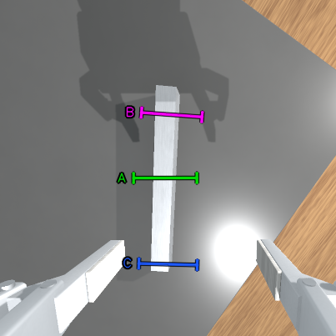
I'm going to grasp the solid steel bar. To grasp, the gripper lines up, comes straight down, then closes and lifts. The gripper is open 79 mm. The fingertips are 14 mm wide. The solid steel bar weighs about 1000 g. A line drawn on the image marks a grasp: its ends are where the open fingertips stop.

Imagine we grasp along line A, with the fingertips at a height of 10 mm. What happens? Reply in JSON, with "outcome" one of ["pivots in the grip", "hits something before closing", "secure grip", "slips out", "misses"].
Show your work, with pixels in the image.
Open fingertips: (133, 178) and (196, 177)
Way in: clear.
The fingers overlap it by 18 mm from their tips.
Width at the pads: 23 mm
Once gripped, the pads press on it about 5° from head-on.
Weight: about 1000 g
Center of mass: (165, 184), 8 mm horizontally from the middle of where it's gripped
The pads can hold that.
Answer: {"outcome": "secure grip"}
